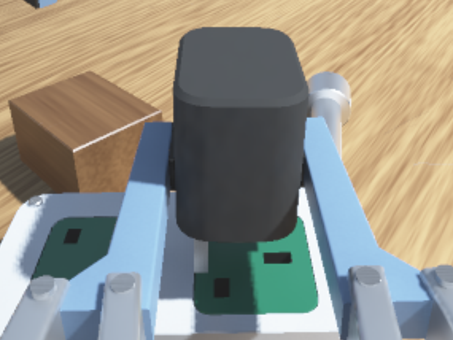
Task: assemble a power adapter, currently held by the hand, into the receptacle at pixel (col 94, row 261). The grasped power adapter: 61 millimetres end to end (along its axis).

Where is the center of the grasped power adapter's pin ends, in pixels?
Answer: [232, 237]

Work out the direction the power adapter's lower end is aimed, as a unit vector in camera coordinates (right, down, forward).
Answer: [-0.01, 0.90, 0.43]

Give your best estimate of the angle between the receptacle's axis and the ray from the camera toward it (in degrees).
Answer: 46.7

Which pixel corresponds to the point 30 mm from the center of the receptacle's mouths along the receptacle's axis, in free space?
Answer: [81, 181]

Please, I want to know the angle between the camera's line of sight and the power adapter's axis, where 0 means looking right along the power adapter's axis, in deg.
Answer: 47.0

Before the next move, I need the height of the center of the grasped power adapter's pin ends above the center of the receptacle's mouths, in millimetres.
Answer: 5.0

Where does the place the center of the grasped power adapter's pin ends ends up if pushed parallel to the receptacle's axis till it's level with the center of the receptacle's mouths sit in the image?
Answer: [233, 250]

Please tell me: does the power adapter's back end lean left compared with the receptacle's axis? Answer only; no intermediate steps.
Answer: no

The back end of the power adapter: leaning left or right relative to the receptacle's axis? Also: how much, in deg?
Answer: 2.3° right

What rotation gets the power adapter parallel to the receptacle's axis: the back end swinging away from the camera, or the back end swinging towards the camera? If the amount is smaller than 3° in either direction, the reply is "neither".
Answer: neither

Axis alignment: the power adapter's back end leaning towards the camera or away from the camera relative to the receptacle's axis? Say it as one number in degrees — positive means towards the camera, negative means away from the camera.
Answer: 0.5

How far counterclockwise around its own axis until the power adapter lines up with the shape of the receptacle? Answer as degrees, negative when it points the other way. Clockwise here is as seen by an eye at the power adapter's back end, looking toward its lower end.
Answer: -0.7
